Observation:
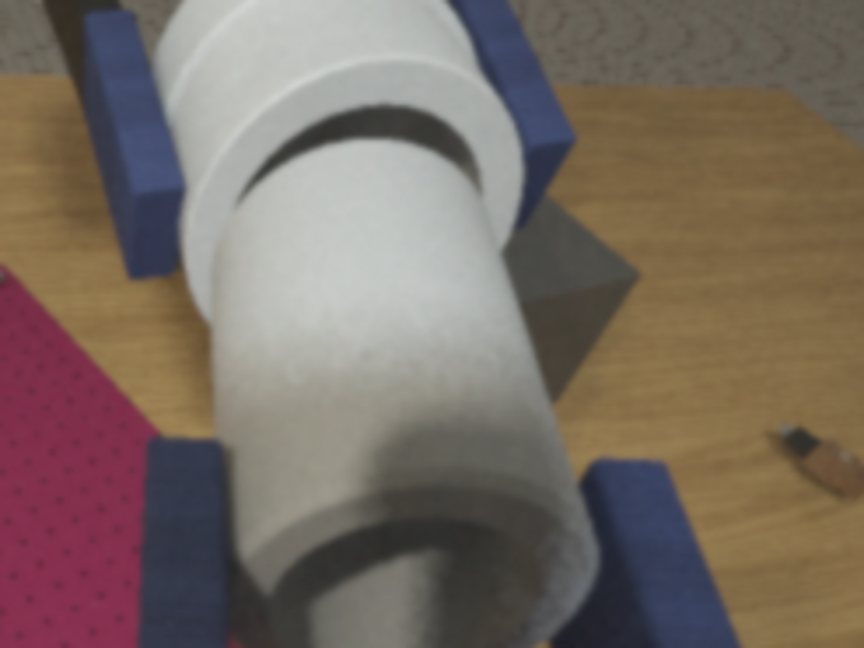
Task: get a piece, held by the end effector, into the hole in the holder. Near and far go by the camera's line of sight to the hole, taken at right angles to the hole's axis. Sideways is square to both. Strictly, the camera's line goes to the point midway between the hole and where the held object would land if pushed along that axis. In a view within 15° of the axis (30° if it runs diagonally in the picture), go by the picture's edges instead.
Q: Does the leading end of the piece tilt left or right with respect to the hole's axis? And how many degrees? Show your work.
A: Leading end at x=348, y=276
50 mm back along its center line: x=392, y=552
If it were straight, that would be at x=459, y=550
The difference has a component of 61.1 px left
At about 9.51 px/mm, that's 61.1 / 9.51 = 6.4 mm
Its tail end leans asin(6.4 / 50) = 7° that way, so its leading end points right
Answer: 7° right
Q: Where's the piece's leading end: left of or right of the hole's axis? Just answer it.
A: Left
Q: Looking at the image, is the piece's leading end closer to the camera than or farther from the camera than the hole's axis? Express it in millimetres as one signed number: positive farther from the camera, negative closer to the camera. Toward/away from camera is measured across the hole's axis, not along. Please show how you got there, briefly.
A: Leading end at x=348, y=276, hole at x=352, y=237
Gap along the axis ≈ 12.5 mm
Pushed straight in, it lands at x=327, y=226
Its miss has a component of 21.0 px closer to the camera
Scale that way ≈ 5.57 px/mm
Offset = 21.0 / 5.57 = 3.8 mm
Answer: -3.8
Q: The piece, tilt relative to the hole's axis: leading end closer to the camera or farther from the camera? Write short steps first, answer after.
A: Leading end at x=348, y=276
50 mm back along its center line: x=392, y=552
If it were straight, that would be at x=459, y=550
The difference has a component of 18.4 px closer to the camera
At about 5.18 px/mm, that's 18.4 / 5.18 = 3.6 mm
Its tail end leans asin(3.6 / 50) = 4° that way, so its leading end points farther from the camera
Answer: Farther
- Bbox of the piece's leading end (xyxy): [210, 140, 491, 383]
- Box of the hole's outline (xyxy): [224, 104, 482, 342]
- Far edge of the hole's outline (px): x=388, y=326
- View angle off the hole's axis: 37°
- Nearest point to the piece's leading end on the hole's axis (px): x=373, y=287
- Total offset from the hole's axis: 4.6 mm
